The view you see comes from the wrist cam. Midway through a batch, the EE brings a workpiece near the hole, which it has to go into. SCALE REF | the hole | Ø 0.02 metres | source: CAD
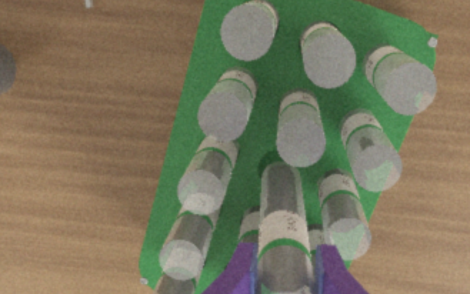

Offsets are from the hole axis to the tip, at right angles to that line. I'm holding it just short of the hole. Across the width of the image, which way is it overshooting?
To the right.
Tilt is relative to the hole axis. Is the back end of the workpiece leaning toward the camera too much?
No
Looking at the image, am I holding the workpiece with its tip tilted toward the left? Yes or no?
Yes
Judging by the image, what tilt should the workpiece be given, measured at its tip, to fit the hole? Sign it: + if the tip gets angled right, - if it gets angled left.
2°
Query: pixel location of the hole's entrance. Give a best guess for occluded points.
(278, 169)
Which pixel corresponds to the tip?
(281, 179)
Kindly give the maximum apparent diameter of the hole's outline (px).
41 px
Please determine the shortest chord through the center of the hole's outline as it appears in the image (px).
40 px
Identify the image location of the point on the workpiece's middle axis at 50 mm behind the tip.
(282, 222)
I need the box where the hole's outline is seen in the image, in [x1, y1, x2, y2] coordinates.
[257, 149, 299, 189]
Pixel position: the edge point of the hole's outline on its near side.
(279, 149)
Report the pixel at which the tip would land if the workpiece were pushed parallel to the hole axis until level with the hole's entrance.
(281, 169)
